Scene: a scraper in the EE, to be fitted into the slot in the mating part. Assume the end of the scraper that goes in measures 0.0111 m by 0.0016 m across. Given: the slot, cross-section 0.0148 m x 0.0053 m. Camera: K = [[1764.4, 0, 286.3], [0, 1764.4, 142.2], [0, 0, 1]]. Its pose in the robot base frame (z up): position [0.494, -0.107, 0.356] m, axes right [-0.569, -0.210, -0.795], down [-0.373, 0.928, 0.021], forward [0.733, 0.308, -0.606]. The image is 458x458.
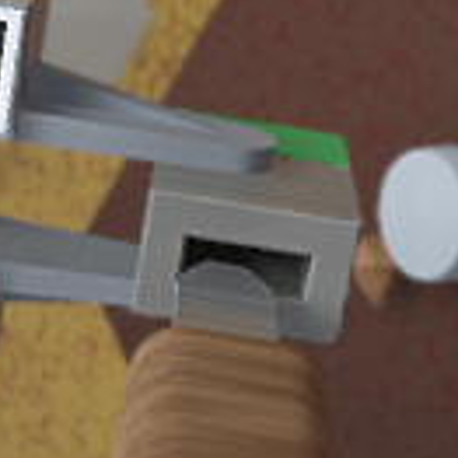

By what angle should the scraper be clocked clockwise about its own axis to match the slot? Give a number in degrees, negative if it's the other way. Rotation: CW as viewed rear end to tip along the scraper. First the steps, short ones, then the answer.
Across its tip, its midline runs from (206, 263) to (244, 270)
Matched to the slot, that would run from (206, 263) to (244, 269)
So it's rolled about 1° clockwise
Answer: -1
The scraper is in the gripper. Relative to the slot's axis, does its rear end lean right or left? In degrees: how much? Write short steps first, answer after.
Tip at (225, 266)
30 mm back along its center line: (224, 365)
If it were straight, that would be at (224, 365)
The difference has a component of 0.0 px left
At about 9.84 px/mm, that's 0.0 / 9.84 = 0.0 mm
Its rear end leans asin(0.0 / 30) = 0° that way
Answer: 0°
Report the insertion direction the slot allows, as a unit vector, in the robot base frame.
[0.82, 0.05, -0.57]
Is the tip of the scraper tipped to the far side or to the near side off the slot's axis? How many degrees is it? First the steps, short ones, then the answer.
If it were straight, the scraper would be seen about 20° from end-on
It's seen about 20° from end-on
Its rear end leans 20 - 20 = 0°
Answer: 0°
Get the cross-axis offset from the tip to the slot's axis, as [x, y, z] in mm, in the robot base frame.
[-1.4, -0.1, -2.0]
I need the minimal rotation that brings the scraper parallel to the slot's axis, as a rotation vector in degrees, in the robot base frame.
[0, 0, 0]
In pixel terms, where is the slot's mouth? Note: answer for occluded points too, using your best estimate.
(246, 269)
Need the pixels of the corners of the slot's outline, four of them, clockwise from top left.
(187, 238), (311, 258), (303, 300), (180, 280)
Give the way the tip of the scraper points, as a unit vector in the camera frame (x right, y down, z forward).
[-0.03, -0.27, 0.96]
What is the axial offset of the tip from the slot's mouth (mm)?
0.1 mm
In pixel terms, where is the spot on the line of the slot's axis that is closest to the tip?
(246, 270)
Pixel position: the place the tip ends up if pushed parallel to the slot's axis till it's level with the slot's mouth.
(225, 266)
